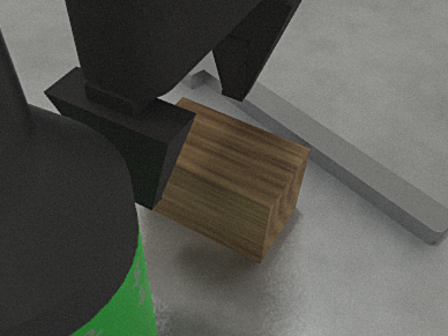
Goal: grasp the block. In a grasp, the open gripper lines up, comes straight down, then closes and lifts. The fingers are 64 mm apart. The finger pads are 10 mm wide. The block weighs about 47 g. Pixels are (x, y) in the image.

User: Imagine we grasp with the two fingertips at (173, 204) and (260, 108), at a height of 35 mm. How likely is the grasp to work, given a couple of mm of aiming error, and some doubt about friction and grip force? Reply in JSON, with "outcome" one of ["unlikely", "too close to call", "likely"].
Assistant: {"outcome": "too close to call"}
